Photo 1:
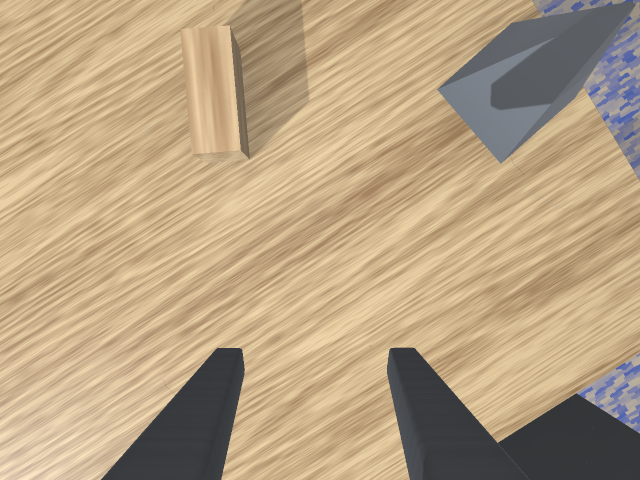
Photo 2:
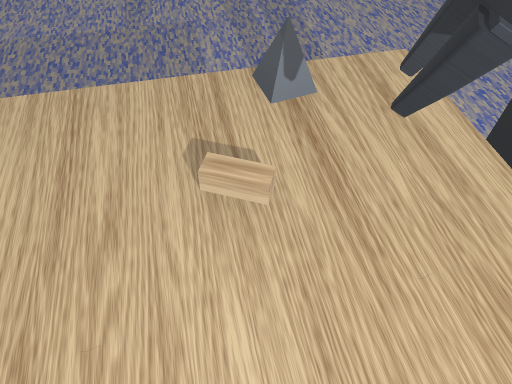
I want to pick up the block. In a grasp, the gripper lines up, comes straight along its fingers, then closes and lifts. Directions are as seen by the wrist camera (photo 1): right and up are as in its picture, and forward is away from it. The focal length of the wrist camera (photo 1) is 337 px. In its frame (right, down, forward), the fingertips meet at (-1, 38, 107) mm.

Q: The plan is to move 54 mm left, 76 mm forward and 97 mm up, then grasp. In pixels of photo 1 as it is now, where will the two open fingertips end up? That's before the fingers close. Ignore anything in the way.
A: (175, 131) and (260, 132)

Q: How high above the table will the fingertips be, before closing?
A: 19 mm

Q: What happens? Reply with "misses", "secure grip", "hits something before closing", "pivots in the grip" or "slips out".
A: secure grip
